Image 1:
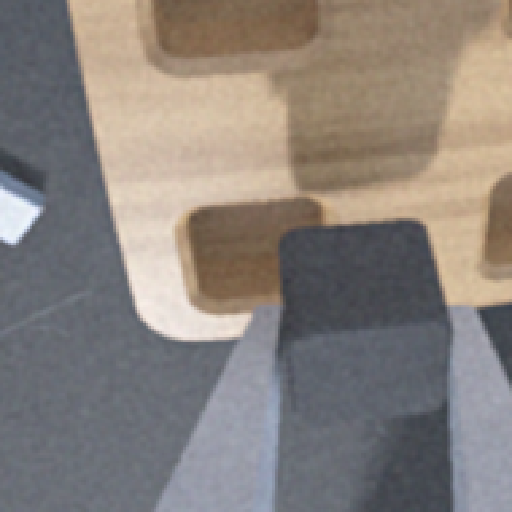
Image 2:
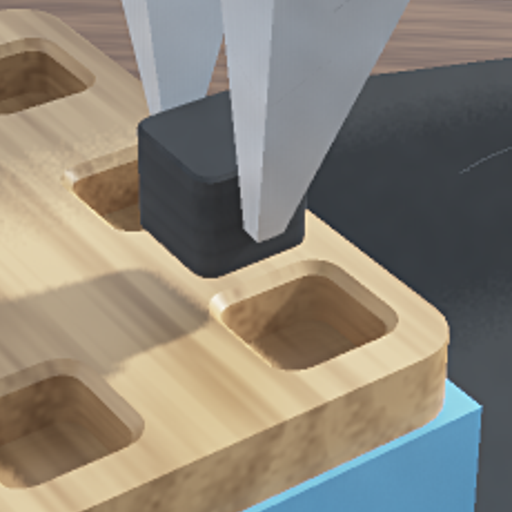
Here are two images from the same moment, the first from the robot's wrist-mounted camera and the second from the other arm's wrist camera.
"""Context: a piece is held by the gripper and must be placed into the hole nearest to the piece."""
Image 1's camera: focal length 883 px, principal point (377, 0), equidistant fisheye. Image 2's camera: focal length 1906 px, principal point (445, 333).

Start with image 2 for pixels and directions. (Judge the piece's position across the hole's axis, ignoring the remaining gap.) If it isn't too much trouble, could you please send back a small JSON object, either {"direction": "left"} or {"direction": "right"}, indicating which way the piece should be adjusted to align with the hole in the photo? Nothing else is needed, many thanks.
{"direction": "right"}
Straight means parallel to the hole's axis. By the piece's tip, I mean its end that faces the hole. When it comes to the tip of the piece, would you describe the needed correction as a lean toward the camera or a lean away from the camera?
Toward
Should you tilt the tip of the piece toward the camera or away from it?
toward
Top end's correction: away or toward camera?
away
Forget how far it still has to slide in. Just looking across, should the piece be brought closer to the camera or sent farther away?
closer
